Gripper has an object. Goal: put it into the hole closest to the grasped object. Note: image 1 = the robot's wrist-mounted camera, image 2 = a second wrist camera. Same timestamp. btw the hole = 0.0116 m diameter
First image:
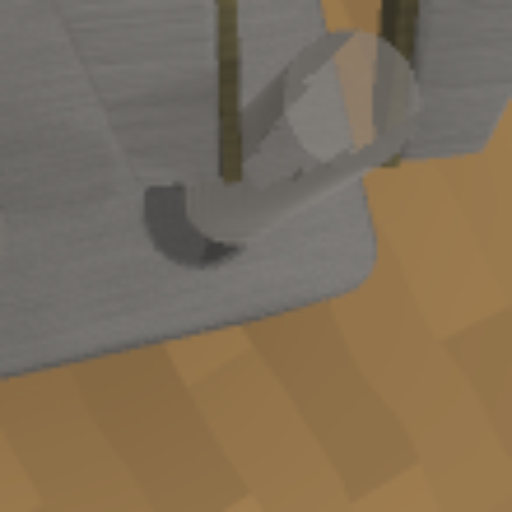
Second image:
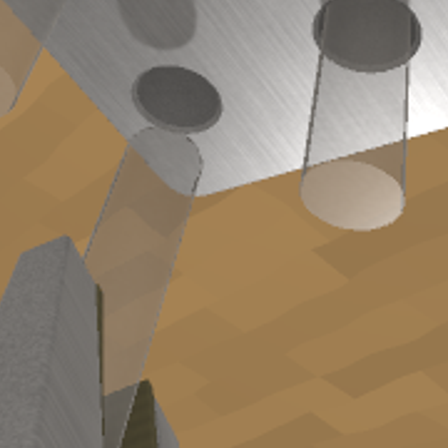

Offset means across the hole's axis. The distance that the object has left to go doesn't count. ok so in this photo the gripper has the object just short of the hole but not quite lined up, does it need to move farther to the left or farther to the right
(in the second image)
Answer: farther to the left

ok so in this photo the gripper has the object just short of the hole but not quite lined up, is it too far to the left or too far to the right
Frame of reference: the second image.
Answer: too far to the right

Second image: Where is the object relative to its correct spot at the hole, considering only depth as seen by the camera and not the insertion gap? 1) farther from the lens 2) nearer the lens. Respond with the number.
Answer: 1

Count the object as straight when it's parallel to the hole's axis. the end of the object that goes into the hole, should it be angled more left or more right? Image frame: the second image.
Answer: left

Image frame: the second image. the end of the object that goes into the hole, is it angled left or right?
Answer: right

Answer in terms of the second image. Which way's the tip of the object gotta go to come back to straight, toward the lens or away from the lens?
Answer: Toward

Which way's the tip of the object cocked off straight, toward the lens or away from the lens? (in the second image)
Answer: Away

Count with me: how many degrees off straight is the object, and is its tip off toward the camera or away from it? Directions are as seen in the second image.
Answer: 2.3 degrees, away from the camera.
